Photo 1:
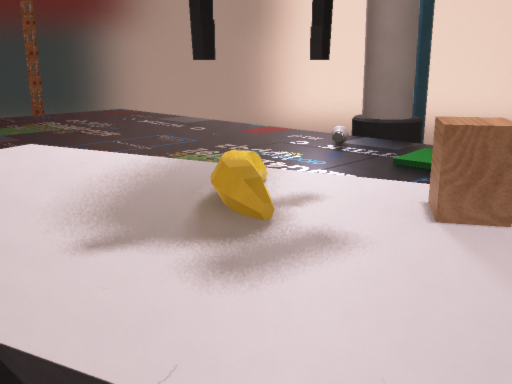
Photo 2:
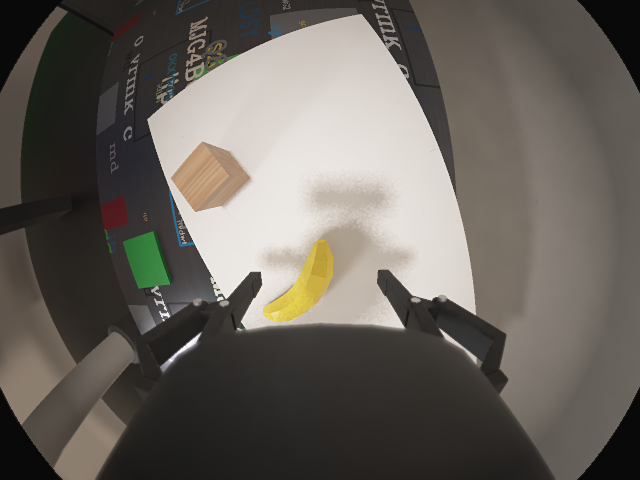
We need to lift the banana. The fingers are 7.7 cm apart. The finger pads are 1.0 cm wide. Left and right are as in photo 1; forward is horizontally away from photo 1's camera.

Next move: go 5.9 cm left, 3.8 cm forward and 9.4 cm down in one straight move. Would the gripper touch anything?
Yes
